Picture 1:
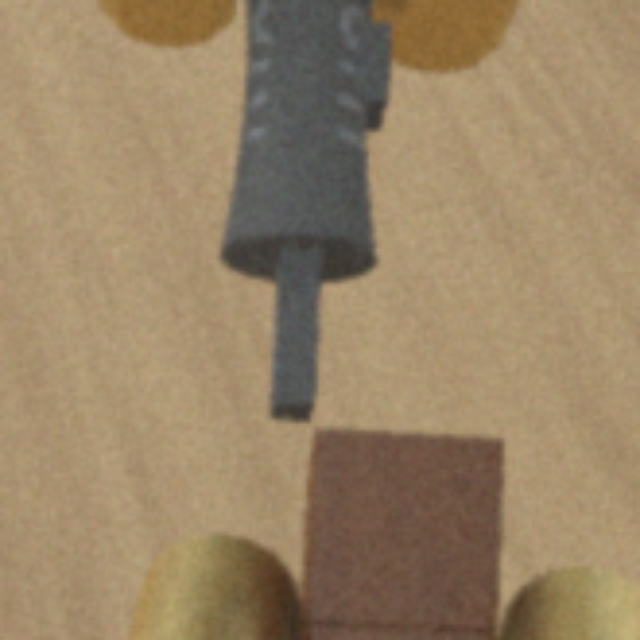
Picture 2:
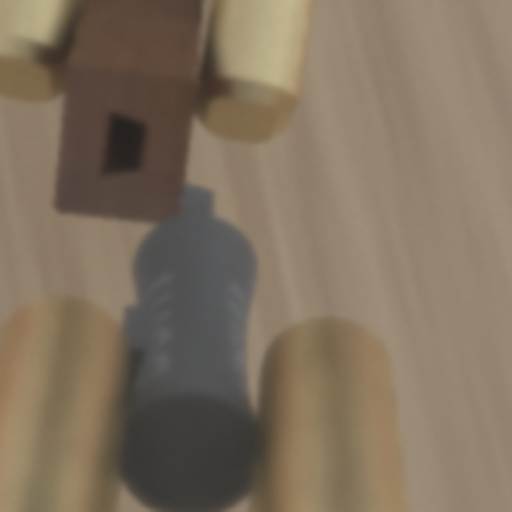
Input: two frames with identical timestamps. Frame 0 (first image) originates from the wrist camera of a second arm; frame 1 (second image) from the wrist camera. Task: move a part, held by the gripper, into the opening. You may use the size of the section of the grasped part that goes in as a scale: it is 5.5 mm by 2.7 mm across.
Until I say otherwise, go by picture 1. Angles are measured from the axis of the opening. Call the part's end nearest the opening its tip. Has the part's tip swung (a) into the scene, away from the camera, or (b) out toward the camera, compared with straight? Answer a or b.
b
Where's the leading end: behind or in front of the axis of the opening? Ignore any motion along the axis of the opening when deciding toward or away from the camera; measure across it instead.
behind
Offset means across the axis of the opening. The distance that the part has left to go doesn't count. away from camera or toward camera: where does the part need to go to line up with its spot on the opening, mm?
toward camera, 3.4 mm
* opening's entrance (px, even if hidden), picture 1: [402, 456]
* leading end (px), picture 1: [292, 412]
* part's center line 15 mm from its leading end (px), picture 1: [301, 191]
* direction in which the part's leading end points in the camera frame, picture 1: [-0.02, 0.95, -0.32]
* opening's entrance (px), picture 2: [124, 147]
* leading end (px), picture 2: [197, 209]
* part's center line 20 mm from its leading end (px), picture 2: [193, 337]
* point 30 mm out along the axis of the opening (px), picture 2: [97, 325]
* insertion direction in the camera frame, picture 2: [0.02, -0.39, 0.92]
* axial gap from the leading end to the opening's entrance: 3.1 mm
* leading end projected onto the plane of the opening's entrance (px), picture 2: [198, 193]
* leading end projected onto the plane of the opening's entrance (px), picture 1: [289, 461]
